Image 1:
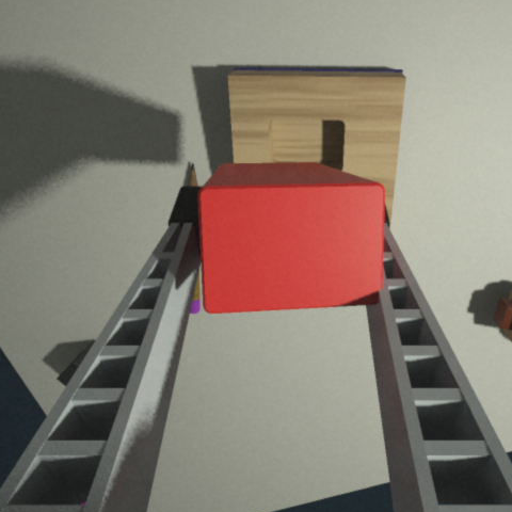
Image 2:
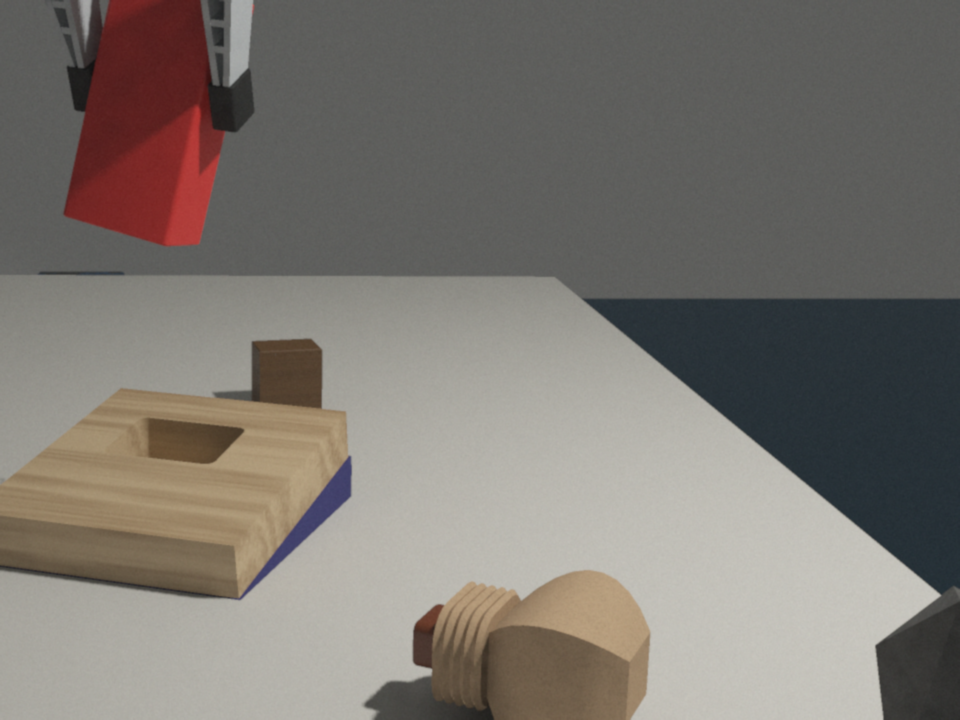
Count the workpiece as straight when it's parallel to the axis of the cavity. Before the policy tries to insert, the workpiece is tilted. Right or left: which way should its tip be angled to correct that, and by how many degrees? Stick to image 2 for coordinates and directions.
Right, 18 degrees

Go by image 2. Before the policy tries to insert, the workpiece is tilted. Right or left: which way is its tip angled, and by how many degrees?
Left, 18 degrees

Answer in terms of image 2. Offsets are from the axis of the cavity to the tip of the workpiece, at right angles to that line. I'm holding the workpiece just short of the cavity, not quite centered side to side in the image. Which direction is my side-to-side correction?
Rightward.

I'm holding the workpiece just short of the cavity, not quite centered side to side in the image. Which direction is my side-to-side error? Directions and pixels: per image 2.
Leftward.

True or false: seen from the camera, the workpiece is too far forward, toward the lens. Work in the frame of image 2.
False

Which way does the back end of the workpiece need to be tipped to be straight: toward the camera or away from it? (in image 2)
The back end needs to be tipped toward the camera.
